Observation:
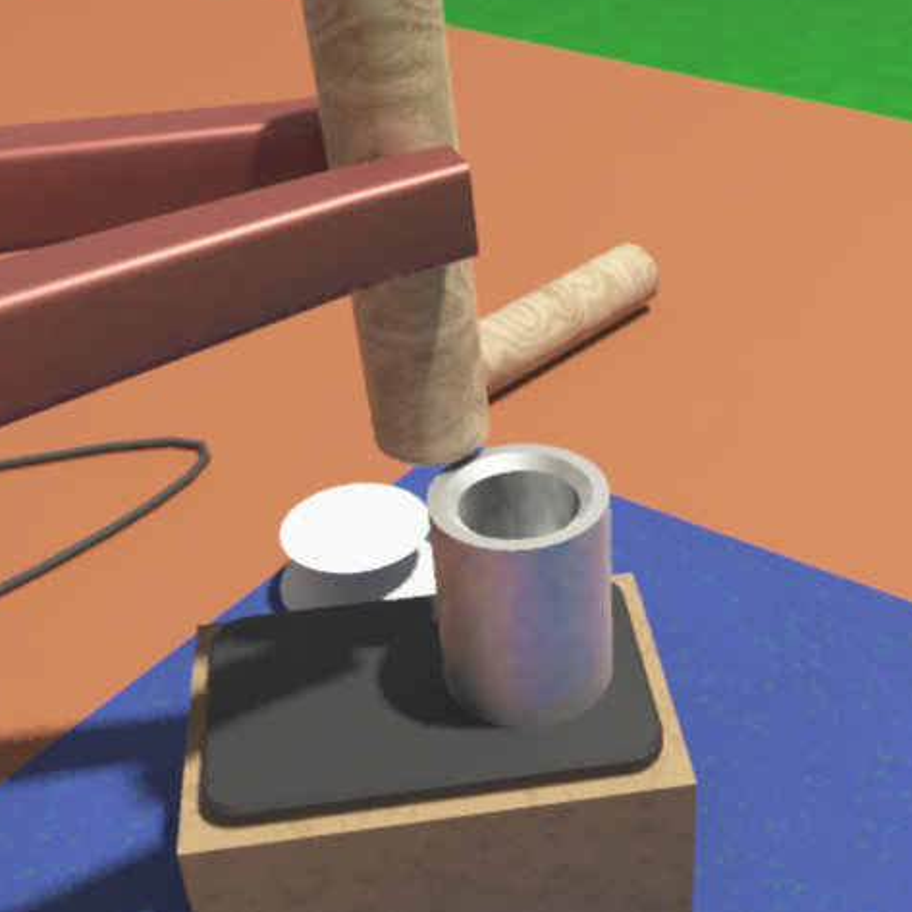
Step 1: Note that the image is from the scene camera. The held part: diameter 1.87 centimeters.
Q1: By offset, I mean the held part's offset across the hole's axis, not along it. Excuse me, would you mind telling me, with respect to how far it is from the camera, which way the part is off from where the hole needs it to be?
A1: Too far from the camera
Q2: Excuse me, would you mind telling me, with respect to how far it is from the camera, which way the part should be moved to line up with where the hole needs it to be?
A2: Nearer the camera
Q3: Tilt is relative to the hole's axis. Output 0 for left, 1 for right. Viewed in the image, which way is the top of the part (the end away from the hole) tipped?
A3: 0
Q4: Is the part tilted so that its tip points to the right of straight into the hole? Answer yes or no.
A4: yes
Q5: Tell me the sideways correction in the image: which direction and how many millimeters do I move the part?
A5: Right, 13 mm
